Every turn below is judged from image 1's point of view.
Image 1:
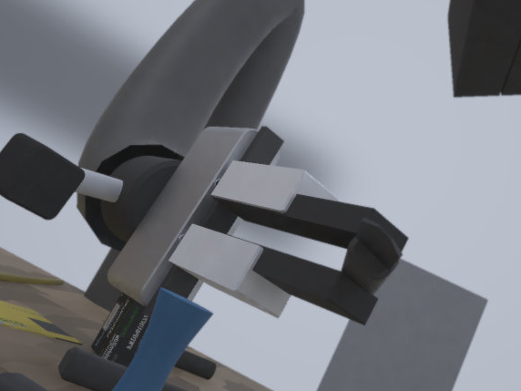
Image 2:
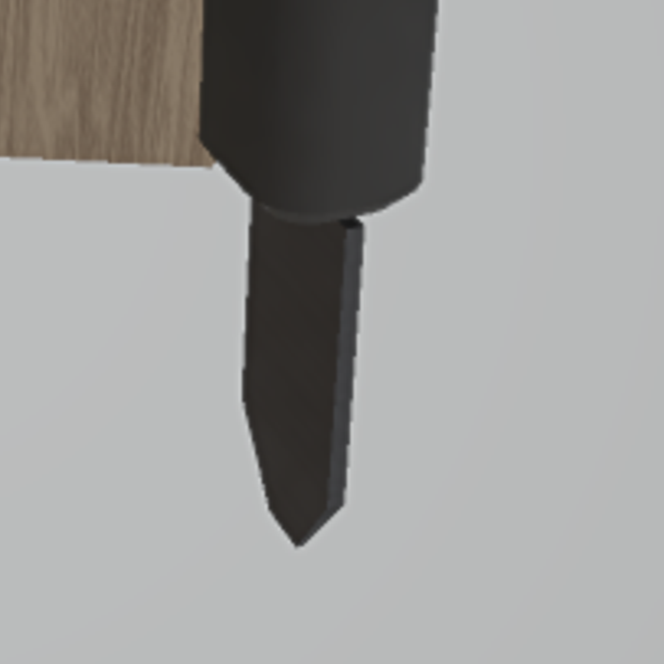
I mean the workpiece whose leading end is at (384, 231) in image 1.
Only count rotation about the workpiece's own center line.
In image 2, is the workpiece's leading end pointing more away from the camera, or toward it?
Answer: away
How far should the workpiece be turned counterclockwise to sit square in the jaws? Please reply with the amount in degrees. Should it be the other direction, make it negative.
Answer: 16.7
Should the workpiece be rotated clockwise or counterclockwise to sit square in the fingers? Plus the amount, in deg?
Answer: 16.7 deg counterclockwise
